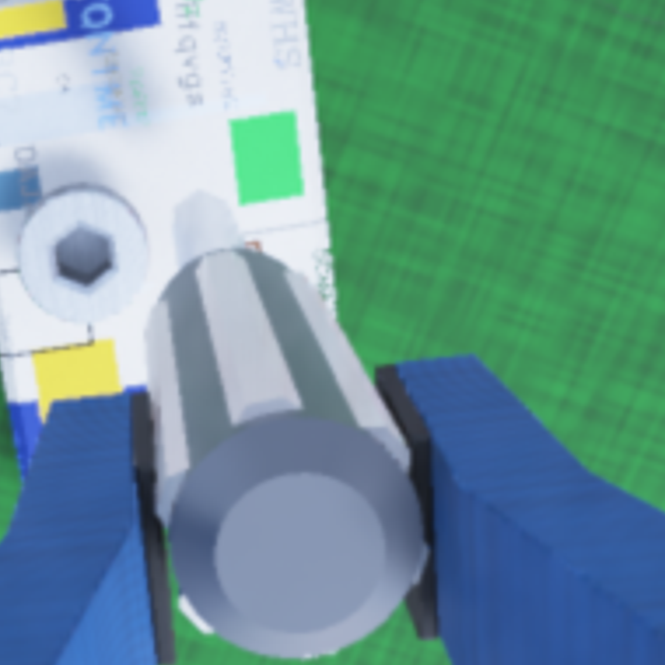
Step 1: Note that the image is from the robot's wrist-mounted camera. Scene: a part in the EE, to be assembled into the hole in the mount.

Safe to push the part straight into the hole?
No. Twist the part 2° counterclockwise, as seen from its tail end. Shift the part 17 mm left and 7 mm toward the bottom of the picture. Then push it straight in.
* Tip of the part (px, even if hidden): (200, 219)
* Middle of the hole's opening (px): (82, 258)
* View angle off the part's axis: 9°
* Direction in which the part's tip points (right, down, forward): [0.01, -0.36, 0.93]
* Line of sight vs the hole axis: 11°

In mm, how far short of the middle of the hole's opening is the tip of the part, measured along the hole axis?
Unclear when looking along the axis: roughly 5 to 34 mm. A look from the side would help.
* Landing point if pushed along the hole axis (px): (198, 209)
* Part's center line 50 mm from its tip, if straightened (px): (220, 292)
